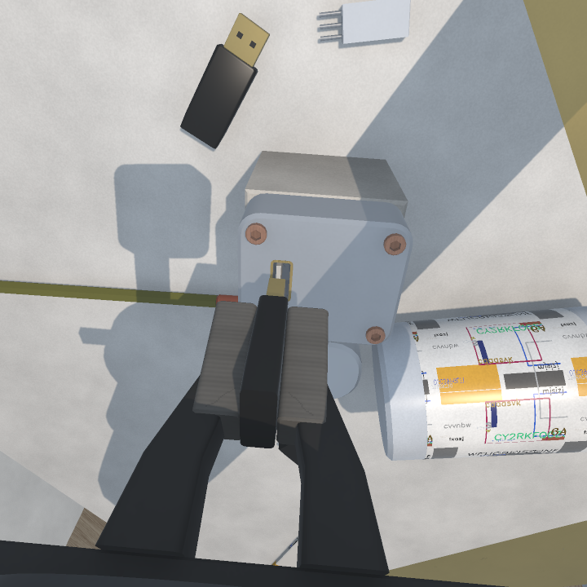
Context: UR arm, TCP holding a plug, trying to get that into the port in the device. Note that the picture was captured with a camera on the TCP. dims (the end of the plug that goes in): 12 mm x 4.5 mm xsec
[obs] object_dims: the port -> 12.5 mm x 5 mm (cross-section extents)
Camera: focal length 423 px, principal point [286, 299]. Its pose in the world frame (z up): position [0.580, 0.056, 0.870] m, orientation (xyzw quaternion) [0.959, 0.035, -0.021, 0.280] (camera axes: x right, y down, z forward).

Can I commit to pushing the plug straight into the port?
No. Shift the plug 0.6 mm right. Then slide it straight in.
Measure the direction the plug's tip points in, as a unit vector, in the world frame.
[0.00, 0.00, -1.00]
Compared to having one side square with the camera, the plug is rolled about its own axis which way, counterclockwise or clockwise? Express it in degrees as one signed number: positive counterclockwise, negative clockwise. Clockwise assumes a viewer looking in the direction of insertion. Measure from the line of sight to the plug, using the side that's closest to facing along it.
+5
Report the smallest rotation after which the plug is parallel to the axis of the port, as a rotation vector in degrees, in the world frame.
[0, 0, 0]
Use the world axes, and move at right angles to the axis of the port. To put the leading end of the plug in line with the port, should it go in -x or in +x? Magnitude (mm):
0.6 mm +x
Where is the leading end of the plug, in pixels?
[276, 296]
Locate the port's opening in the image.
[280, 281]
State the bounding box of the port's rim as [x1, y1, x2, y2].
[271, 262, 290, 299]
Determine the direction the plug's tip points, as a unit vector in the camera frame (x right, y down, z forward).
[0.06, -0.54, 0.84]
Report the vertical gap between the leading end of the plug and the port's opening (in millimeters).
9.4
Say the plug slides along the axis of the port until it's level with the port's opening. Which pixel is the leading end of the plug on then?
[279, 280]
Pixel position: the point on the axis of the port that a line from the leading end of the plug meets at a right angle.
[278, 298]
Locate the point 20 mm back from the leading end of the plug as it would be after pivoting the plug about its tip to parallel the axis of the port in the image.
[269, 340]
